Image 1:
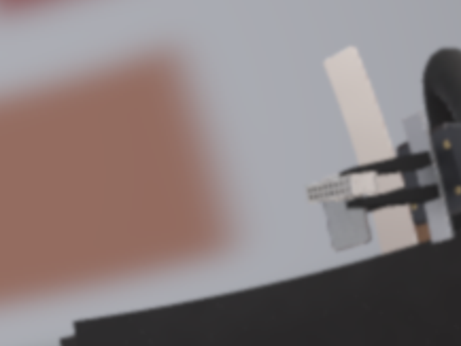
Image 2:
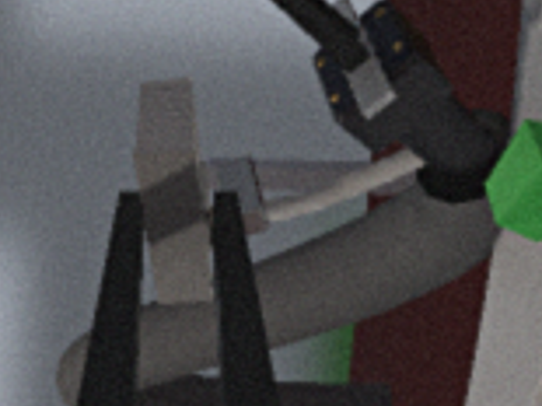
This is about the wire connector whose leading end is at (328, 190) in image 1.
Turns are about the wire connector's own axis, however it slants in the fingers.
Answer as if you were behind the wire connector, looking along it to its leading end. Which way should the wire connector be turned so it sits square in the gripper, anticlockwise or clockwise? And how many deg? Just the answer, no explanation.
6° clockwise

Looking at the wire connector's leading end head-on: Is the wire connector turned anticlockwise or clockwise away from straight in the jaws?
Clockwise

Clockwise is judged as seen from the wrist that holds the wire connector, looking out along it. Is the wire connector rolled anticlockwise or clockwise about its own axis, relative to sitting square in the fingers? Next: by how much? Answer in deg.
6° anticlockwise

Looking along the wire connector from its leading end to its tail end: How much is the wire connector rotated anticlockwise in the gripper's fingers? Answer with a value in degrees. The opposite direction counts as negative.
-6
